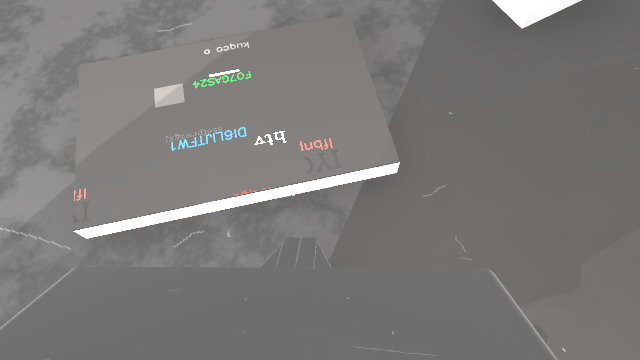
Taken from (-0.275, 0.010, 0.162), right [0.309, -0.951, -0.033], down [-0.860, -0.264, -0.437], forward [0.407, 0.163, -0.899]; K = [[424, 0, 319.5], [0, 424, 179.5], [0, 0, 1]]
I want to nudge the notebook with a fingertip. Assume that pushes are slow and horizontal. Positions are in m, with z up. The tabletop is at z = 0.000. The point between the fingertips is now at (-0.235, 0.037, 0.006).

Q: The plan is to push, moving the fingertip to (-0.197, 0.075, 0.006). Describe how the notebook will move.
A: It slides along with almost no turn.
